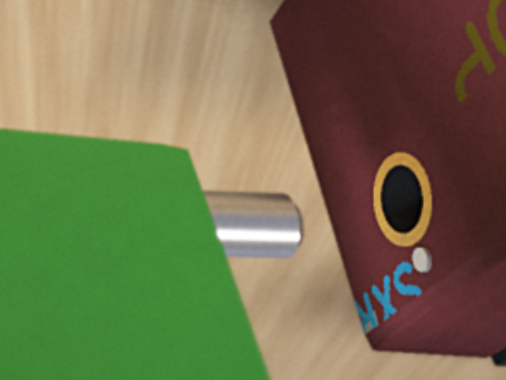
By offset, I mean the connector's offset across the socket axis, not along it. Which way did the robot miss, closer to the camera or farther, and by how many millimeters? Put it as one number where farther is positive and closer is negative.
-2.9 mm
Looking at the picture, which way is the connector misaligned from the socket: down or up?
Down
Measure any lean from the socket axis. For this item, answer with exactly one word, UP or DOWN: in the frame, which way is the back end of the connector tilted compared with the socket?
DOWN
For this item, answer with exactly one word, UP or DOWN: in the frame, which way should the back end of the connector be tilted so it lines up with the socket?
UP
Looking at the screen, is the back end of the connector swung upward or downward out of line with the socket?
downward
